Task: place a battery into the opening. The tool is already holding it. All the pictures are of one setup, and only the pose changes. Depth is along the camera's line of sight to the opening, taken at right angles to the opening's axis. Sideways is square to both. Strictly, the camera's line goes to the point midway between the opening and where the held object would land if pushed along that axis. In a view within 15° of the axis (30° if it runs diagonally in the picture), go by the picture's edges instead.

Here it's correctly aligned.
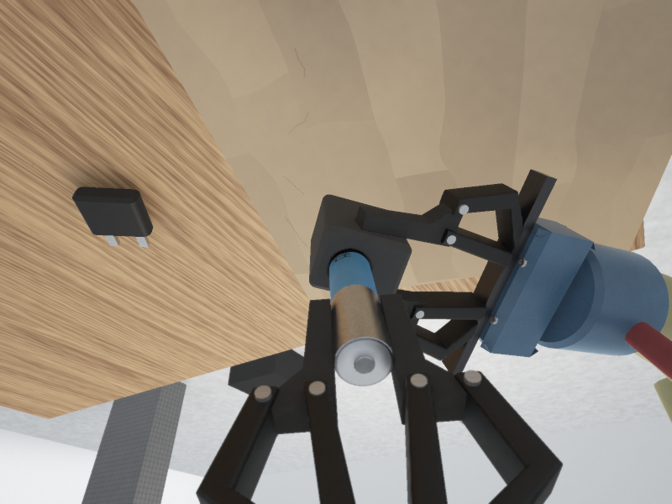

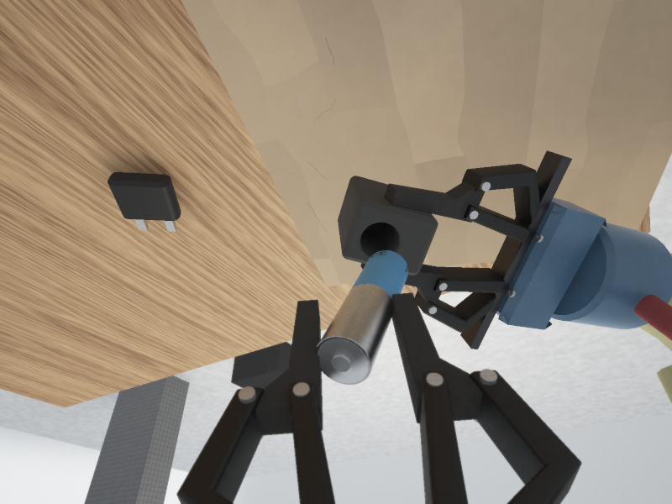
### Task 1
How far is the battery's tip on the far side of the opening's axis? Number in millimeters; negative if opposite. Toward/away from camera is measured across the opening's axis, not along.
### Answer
+4
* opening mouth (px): (380,241)
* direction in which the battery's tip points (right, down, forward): [0.32, -0.40, 0.86]
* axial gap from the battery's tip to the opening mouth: 21 mm
